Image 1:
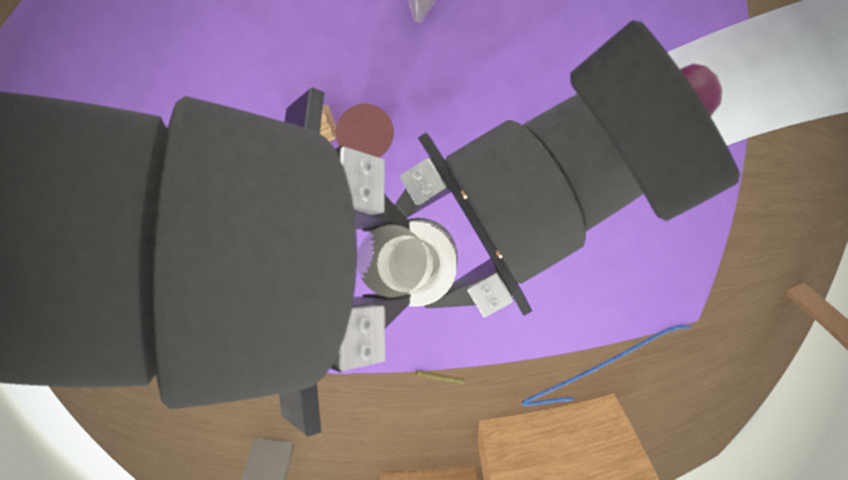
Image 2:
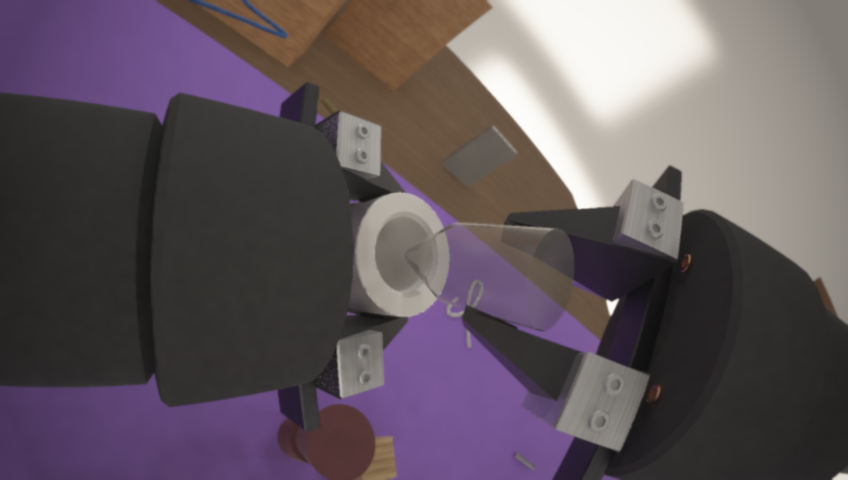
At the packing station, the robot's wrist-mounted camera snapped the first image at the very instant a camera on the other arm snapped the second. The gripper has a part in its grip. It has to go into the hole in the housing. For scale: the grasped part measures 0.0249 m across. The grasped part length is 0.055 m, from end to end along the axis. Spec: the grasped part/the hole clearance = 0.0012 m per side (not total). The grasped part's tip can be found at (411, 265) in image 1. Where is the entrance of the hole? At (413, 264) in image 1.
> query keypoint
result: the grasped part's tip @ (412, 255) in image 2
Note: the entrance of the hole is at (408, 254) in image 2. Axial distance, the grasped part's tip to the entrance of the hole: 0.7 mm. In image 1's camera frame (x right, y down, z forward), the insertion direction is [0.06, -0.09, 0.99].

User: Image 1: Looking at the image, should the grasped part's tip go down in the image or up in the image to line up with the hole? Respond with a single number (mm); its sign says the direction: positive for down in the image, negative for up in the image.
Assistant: 0

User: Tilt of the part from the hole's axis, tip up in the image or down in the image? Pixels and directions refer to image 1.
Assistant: down

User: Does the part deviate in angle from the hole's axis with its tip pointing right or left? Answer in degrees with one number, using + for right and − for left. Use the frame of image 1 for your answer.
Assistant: 2
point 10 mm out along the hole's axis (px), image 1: (411, 268)
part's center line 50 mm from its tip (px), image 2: (536, 277)
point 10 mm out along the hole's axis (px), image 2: (428, 252)
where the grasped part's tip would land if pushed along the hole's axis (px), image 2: (410, 255)
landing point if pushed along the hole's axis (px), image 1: (411, 264)

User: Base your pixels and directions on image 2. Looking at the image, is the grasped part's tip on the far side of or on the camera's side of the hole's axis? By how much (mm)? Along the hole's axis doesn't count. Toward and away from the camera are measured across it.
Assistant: far side, 1 mm

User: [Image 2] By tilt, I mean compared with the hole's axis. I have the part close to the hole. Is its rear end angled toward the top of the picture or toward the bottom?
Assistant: Bottom

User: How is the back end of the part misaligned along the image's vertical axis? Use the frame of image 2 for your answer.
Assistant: Tilted down
